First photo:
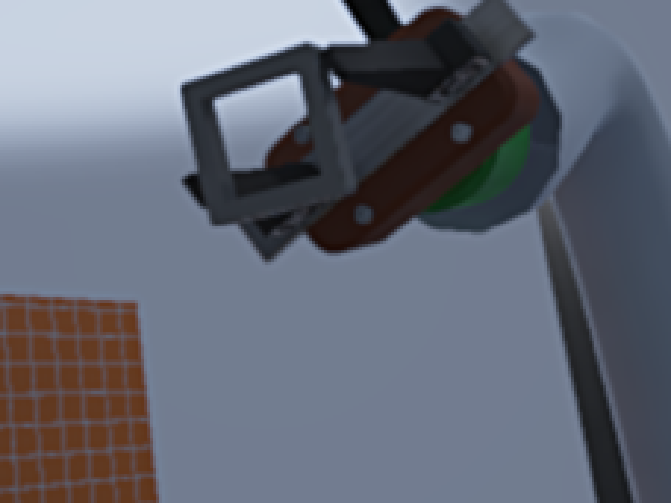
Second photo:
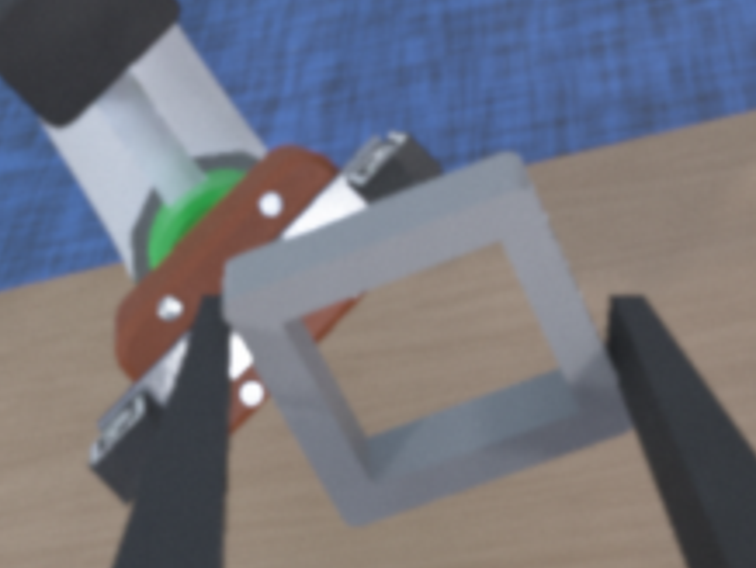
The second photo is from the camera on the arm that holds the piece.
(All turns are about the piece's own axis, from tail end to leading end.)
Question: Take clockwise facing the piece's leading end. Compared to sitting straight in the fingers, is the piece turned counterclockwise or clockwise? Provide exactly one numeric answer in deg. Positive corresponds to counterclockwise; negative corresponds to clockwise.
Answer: -25
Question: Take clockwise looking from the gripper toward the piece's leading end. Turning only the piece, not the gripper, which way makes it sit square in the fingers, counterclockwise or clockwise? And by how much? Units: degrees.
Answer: Clockwise, 25 degrees
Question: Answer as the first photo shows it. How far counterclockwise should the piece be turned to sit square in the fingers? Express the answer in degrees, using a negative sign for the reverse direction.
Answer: 25
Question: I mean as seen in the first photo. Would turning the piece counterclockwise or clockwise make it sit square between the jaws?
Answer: Counterclockwise
